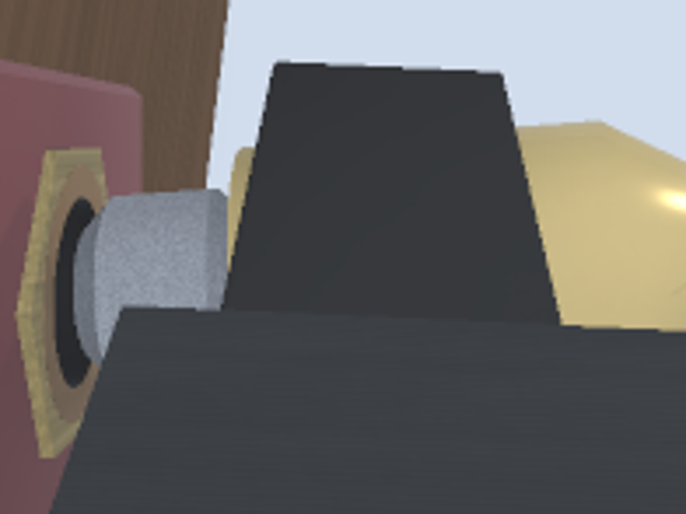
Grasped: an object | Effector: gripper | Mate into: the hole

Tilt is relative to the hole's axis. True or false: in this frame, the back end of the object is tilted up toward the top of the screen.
True
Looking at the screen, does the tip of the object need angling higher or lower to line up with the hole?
Higher
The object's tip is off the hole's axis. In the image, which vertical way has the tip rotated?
Down
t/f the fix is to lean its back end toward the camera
false
